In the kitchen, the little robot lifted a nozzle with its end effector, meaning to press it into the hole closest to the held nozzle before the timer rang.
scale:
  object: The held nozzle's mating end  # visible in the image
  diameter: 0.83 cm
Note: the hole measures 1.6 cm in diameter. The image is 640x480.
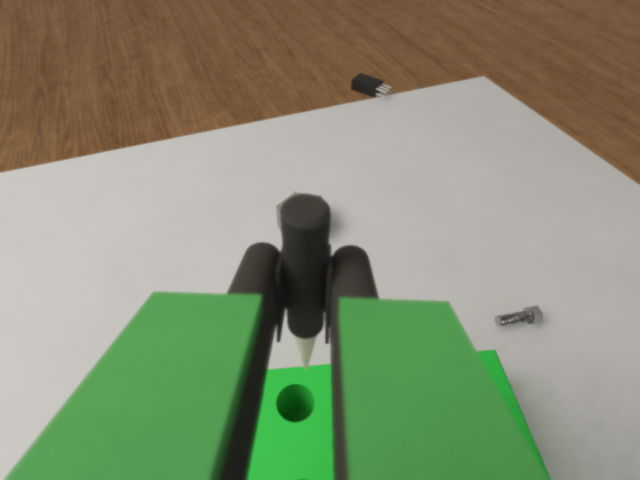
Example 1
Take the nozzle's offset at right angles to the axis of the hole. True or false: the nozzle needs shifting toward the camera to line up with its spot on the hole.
False
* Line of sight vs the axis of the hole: 21 deg
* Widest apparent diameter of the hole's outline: 39 px
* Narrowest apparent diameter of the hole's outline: 38 px
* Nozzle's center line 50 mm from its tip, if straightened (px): [306, 277]
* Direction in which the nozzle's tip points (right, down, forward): [-0.02, 0.67, 0.74]
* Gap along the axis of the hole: 38 mm
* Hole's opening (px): [295, 402]
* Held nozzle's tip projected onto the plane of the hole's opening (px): [305, 409]
